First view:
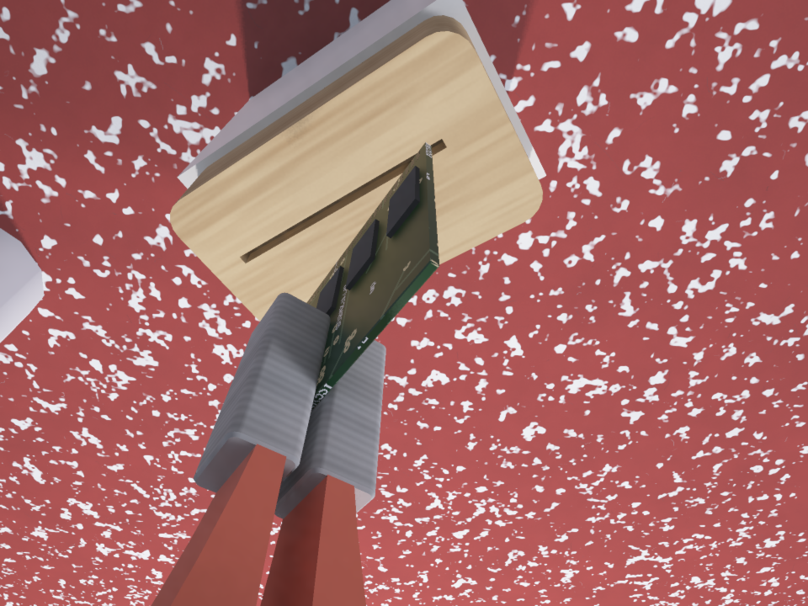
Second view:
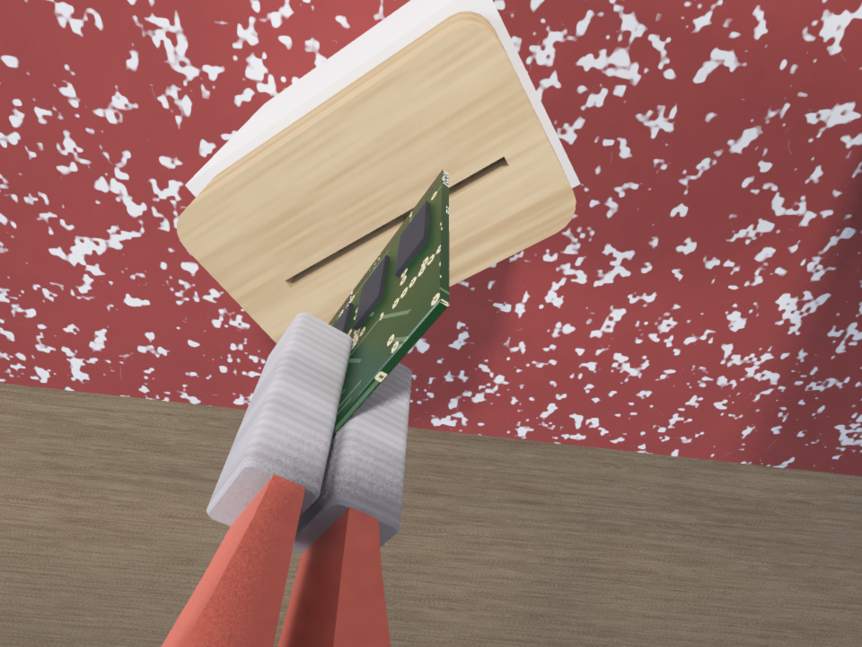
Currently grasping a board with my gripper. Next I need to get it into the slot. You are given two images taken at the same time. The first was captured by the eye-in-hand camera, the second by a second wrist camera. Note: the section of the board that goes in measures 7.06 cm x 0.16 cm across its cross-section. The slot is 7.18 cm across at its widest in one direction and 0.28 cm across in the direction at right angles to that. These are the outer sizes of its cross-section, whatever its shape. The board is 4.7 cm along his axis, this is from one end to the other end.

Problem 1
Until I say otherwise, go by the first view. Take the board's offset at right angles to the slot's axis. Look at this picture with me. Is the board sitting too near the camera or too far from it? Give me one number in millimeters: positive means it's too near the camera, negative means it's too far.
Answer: +2 mm

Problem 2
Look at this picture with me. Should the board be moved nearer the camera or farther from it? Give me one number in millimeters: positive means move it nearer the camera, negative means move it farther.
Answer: -2 mm

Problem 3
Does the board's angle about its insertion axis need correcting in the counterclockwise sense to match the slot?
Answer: No.

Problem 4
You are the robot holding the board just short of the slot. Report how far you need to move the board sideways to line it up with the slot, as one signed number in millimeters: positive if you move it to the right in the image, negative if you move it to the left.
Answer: -5 mm

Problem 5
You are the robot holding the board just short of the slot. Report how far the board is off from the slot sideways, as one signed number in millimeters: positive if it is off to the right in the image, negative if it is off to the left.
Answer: +5 mm
